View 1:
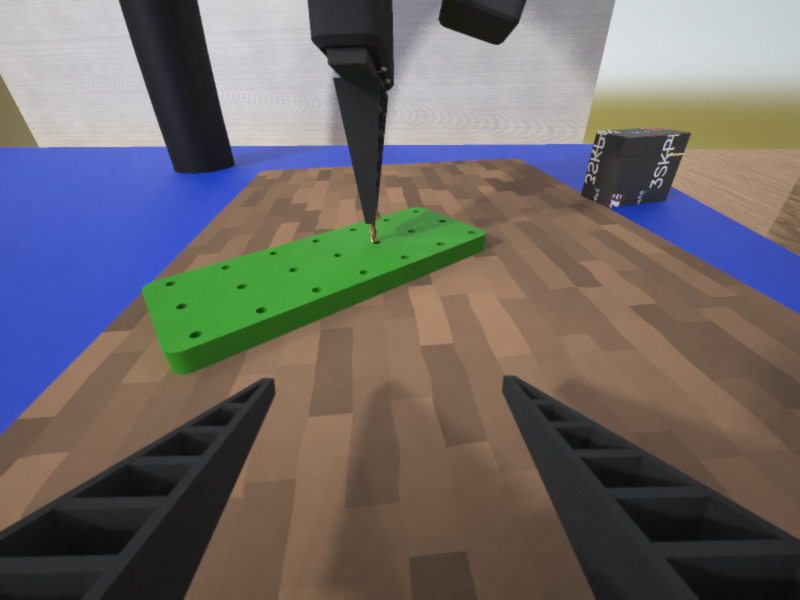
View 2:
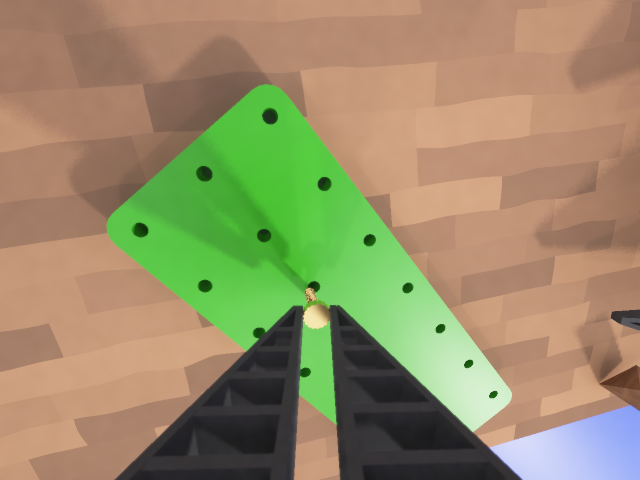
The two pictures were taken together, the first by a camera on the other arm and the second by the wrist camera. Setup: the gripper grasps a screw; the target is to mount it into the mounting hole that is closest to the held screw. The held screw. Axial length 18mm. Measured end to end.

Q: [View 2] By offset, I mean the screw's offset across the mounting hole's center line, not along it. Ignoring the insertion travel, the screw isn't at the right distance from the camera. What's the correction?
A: Bring it closer to the camera.

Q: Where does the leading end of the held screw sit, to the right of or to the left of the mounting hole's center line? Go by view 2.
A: left

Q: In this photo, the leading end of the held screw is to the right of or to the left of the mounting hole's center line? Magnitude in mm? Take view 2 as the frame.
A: left, 2.4 mm

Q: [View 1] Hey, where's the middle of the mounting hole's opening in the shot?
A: [377, 242]

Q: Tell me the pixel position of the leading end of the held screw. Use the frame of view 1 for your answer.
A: [374, 241]

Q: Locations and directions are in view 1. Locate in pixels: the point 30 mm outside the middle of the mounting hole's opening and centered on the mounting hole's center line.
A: [374, 195]

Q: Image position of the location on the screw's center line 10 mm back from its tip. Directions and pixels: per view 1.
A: [373, 226]

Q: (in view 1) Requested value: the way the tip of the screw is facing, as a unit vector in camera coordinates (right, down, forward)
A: [0.03, 0.84, 0.54]

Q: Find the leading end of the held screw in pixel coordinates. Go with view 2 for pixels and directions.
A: [309, 292]

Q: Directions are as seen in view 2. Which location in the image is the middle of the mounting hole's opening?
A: [313, 287]

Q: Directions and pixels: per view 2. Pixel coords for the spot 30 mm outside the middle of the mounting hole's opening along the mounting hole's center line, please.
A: [330, 330]

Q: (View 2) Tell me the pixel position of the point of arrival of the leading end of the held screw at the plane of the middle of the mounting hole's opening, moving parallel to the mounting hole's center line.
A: [309, 292]

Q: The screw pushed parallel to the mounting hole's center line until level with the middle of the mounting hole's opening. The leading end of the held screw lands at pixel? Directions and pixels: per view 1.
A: [374, 241]
